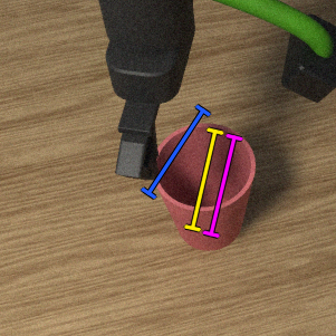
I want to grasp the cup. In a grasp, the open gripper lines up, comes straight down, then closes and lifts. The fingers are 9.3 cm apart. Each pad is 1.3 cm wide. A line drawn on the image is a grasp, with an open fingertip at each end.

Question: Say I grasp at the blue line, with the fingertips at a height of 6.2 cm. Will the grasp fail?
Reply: Yes
